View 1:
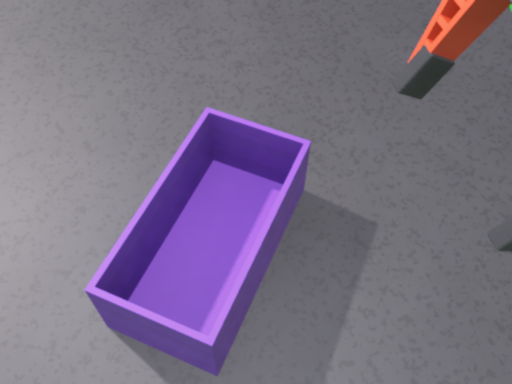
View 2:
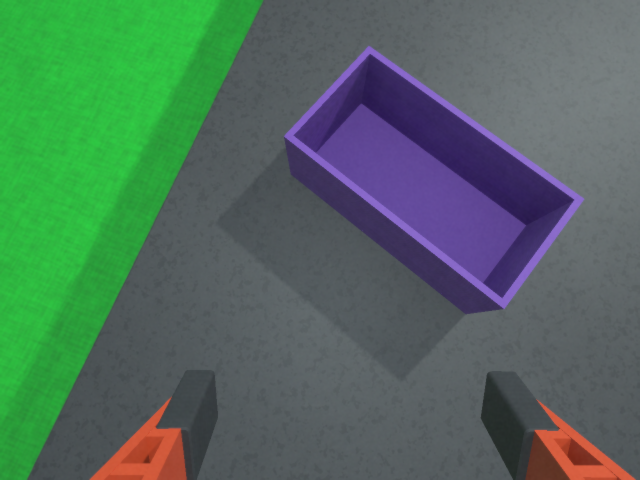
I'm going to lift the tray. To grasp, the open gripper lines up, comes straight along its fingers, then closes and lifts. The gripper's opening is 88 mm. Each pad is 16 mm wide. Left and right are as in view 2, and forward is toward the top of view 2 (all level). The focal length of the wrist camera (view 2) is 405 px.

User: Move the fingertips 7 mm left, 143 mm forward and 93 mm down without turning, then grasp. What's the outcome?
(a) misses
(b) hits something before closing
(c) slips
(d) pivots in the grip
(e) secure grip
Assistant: e

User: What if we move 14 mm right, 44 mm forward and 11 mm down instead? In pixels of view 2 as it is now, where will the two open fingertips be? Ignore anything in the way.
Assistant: (267, 267) and (497, 268)

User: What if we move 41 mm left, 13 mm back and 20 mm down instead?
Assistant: (117, 422) and (354, 423)

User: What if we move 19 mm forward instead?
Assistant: (220, 335) and (478, 336)

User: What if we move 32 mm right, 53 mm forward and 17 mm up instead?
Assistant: (313, 225) and (588, 226)

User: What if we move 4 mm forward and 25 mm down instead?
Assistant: (233, 373) and (456, 374)

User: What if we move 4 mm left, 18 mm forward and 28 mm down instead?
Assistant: (226, 337) and (442, 338)

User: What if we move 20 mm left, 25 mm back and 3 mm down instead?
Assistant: (151, 475) and (423, 476)
